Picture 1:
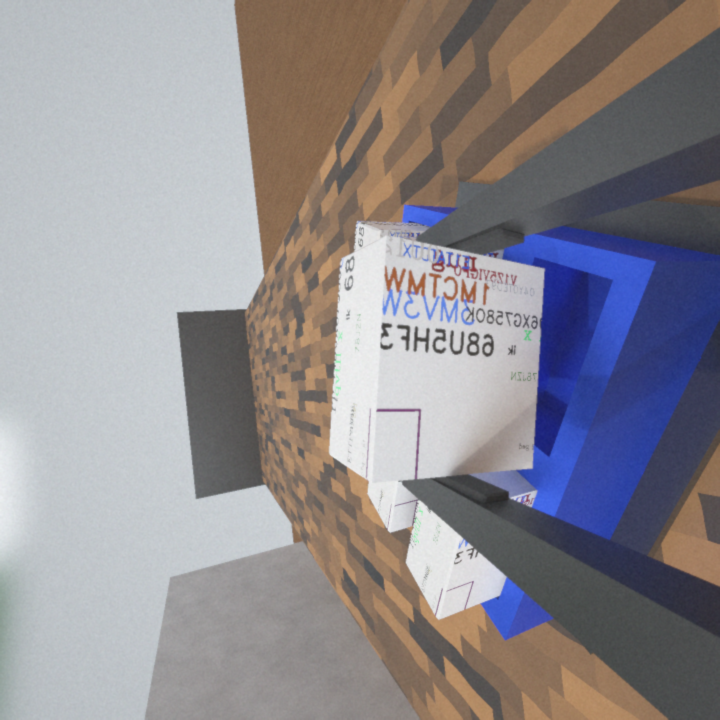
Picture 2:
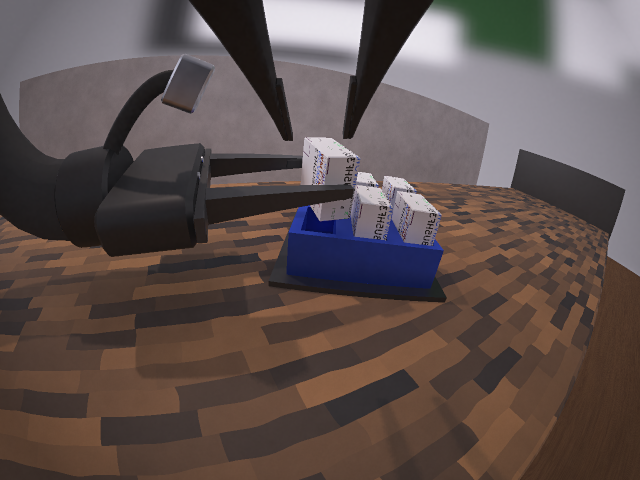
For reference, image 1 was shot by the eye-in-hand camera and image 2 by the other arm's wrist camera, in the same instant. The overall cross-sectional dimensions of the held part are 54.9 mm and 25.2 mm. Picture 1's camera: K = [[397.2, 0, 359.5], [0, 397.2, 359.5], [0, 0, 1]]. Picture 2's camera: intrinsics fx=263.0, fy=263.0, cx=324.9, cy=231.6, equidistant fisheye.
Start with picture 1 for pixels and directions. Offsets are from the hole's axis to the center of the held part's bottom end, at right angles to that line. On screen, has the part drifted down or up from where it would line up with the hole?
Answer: Down
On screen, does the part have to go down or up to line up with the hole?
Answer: Up
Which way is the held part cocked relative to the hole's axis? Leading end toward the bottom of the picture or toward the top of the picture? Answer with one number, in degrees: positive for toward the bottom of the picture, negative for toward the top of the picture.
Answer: +8.0
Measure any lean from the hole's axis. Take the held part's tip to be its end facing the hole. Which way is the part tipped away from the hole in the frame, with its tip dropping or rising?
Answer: dropping
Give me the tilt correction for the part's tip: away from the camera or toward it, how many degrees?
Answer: Toward the camera, 4.5°
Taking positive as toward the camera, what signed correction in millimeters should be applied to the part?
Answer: +2 mm
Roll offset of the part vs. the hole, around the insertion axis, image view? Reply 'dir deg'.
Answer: ccw 23.7
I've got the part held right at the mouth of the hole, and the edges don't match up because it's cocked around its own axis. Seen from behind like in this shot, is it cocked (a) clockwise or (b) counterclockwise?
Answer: b
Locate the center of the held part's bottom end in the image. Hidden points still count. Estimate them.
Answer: (505, 366)
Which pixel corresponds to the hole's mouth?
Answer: (541, 358)
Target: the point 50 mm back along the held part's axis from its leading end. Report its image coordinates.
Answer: (356, 357)
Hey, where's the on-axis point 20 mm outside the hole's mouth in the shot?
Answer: (490, 364)
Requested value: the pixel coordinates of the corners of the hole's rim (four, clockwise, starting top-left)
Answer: (534, 256), (613, 279), (549, 457), (493, 411)
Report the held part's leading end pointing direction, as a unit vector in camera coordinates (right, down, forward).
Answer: [0.90, 0.05, 0.43]
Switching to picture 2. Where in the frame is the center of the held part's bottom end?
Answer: (322, 203)
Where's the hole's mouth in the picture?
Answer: (320, 218)
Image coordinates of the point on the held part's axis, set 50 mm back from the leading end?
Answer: (329, 147)
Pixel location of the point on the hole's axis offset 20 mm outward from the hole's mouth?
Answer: (322, 196)
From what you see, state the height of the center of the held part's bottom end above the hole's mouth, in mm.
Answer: 13 mm
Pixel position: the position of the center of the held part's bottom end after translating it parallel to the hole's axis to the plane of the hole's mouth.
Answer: (321, 218)
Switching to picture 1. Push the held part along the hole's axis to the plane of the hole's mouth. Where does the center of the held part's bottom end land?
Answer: (538, 362)
